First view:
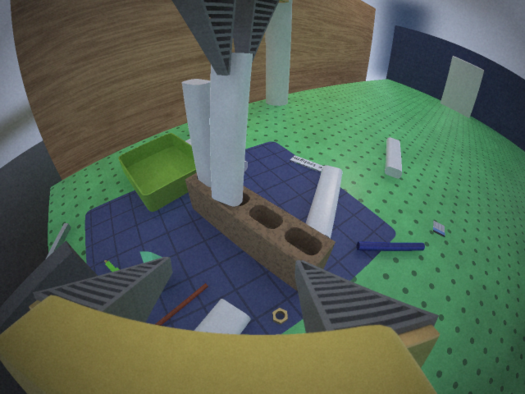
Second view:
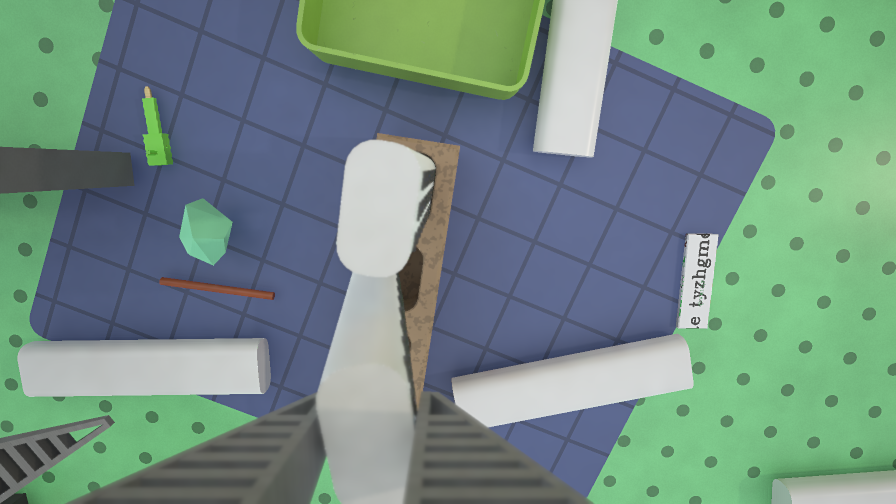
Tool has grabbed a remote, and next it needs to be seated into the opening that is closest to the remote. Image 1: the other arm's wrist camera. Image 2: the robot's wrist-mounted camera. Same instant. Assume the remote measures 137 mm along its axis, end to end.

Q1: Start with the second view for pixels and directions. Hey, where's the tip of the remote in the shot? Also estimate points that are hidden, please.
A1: (379, 275)
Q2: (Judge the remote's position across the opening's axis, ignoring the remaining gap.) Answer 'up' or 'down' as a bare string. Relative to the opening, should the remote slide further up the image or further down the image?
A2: down
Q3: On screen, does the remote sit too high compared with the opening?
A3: Yes
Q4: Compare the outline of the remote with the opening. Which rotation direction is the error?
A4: Counterclockwise
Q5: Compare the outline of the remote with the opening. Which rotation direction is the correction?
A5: Clockwise
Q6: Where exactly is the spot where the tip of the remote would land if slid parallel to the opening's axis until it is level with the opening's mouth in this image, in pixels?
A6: (380, 274)
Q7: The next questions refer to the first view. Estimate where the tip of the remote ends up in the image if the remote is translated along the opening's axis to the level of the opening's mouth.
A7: (227, 199)
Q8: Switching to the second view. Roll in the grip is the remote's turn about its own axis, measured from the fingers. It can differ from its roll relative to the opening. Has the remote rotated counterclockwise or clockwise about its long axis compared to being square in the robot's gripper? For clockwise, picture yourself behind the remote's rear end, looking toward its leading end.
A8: Counterclockwise
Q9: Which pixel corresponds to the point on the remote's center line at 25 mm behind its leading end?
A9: (378, 289)
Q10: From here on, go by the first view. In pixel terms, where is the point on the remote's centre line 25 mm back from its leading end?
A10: (227, 177)
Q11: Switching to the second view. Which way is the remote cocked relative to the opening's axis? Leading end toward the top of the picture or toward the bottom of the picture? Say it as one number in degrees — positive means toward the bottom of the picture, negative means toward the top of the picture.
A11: -1
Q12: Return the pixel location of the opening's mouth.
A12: (400, 278)
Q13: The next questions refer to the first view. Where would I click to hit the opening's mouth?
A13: (234, 195)
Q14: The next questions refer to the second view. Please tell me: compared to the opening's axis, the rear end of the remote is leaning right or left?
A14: Right
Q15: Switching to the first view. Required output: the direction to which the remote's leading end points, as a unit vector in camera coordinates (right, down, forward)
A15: [-0.09, 0.80, 0.59]
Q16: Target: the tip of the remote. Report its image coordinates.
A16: (226, 198)
